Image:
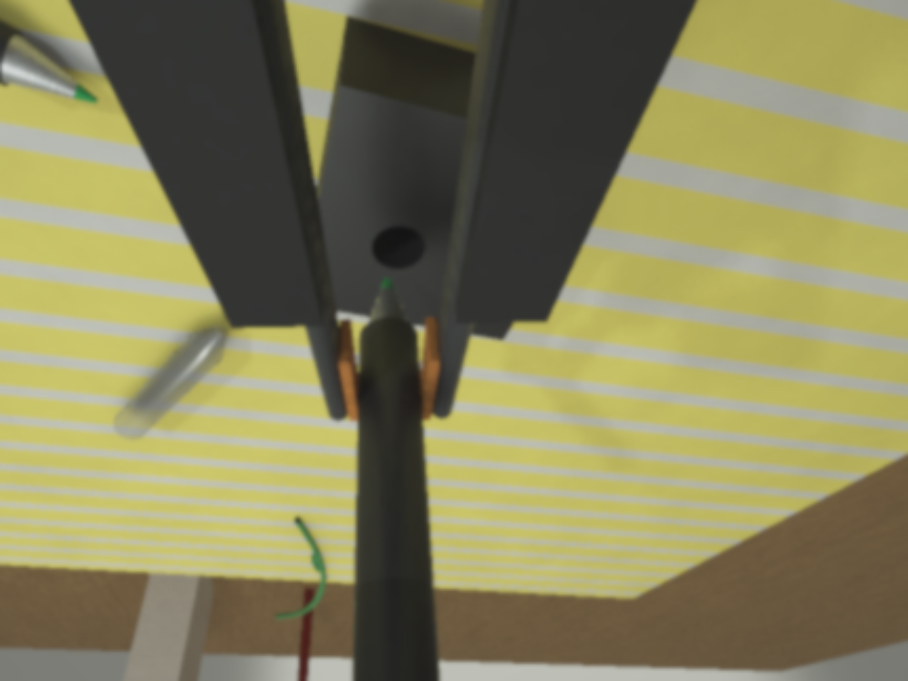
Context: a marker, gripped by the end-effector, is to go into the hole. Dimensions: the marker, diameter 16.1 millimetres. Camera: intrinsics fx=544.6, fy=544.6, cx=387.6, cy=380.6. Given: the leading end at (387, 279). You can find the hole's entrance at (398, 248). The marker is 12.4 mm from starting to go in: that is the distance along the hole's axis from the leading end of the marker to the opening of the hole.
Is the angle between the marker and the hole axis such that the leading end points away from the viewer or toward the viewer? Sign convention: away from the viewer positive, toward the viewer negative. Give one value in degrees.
-1
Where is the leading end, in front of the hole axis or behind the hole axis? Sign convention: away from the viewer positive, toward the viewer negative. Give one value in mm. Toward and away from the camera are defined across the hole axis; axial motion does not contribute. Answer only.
1.4
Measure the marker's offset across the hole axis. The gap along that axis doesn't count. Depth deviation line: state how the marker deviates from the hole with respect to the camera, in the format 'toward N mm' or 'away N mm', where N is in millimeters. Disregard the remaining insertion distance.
away 1.4 mm
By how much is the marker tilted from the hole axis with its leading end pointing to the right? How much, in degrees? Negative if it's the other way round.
0
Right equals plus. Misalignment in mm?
-3.7 mm
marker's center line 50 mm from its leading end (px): (390, 422)
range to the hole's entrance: 17.3 cm
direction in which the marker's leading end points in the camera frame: [-0.02, -0.81, 0.59]
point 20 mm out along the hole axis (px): (400, 293)
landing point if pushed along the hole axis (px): (386, 252)
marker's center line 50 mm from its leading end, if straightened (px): (389, 420)
